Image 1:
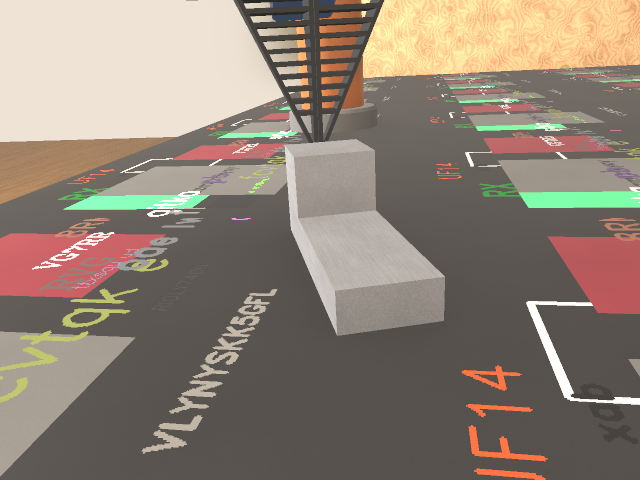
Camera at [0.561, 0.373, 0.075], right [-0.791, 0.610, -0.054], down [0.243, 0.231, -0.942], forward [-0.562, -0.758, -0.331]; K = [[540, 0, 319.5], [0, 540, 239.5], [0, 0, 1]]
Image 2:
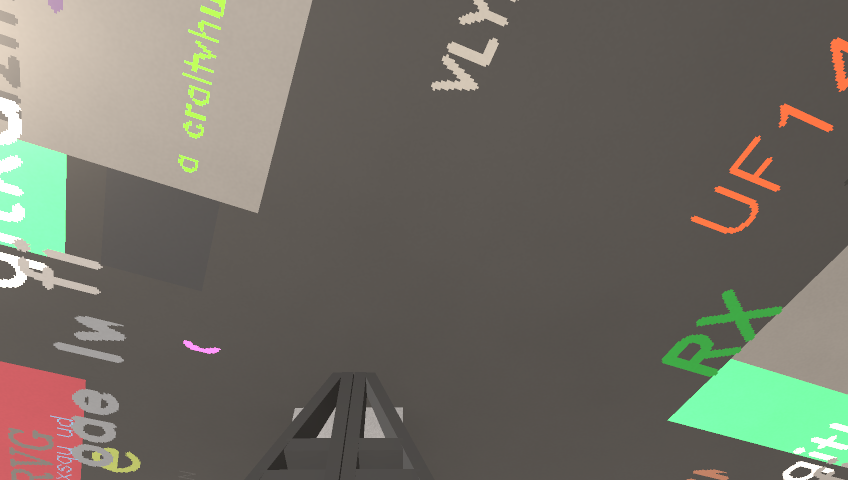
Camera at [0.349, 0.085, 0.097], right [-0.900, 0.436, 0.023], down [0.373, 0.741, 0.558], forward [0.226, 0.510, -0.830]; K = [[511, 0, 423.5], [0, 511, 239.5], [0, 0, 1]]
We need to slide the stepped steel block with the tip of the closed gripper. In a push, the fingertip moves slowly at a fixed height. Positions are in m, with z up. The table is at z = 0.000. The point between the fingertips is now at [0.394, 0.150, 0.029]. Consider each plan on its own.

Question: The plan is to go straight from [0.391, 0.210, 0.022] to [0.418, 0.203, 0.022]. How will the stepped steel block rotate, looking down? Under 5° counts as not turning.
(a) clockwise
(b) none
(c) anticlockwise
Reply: c

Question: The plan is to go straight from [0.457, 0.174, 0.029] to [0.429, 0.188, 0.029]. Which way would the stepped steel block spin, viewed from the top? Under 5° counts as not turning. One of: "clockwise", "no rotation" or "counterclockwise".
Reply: clockwise

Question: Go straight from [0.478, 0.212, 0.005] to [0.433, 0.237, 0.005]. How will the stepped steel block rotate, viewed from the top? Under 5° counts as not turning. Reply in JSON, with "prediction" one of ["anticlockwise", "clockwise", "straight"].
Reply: {"prediction": "anticlockwise"}
